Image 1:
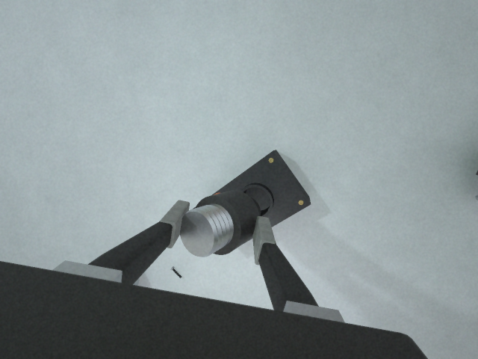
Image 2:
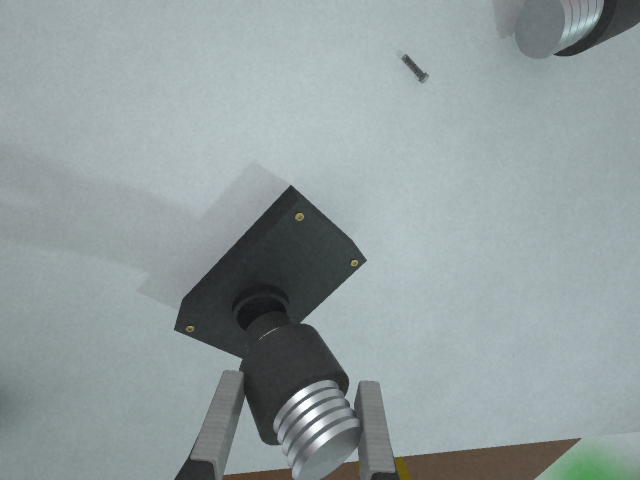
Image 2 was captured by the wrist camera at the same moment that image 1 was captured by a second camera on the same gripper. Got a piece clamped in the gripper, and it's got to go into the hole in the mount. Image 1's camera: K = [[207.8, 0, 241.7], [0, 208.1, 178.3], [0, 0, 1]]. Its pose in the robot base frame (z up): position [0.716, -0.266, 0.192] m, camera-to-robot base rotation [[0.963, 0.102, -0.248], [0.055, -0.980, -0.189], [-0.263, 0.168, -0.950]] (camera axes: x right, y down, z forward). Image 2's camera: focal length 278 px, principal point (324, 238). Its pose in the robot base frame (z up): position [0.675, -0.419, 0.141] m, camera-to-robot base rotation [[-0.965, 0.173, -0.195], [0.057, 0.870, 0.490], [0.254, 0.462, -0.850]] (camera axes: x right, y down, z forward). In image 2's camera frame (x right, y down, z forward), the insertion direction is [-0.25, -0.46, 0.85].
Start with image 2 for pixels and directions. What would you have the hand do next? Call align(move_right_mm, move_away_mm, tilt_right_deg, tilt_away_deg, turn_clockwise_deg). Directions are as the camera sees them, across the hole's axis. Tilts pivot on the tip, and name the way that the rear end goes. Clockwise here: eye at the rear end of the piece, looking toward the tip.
align(-2.0, 3.5, -16, -2, 0)
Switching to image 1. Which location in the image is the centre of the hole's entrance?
(254, 202)
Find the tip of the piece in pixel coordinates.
(247, 210)
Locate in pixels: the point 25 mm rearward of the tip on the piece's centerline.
(229, 219)
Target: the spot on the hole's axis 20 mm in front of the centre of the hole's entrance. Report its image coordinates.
(248, 210)
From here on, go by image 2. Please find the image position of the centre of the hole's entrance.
(262, 316)
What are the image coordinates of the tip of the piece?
(267, 330)
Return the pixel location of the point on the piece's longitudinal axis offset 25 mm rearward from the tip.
(290, 373)
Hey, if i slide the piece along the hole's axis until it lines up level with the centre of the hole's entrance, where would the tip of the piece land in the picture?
(265, 311)
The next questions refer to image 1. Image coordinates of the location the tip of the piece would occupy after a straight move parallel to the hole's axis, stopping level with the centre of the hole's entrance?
(251, 205)
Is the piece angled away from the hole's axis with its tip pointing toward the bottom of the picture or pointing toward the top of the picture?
down
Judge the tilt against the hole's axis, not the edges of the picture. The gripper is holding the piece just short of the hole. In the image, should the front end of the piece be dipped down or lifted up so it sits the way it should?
up
